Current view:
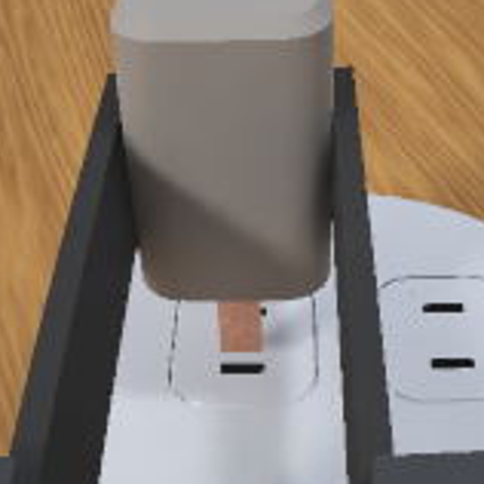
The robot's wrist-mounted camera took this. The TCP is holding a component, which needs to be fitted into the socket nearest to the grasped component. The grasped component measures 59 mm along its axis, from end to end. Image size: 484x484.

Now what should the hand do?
It's lined up and straight, so slide it straight in.
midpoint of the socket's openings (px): [244, 339]
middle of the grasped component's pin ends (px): [243, 322]
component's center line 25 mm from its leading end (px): [235, 195]
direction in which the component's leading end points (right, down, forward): [0.00, 0.81, 0.59]
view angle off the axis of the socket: 45°
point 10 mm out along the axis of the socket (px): [241, 293]
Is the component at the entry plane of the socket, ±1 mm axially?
no
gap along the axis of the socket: 4 mm
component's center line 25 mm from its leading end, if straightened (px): [235, 195]
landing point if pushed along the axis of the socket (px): [244, 340]
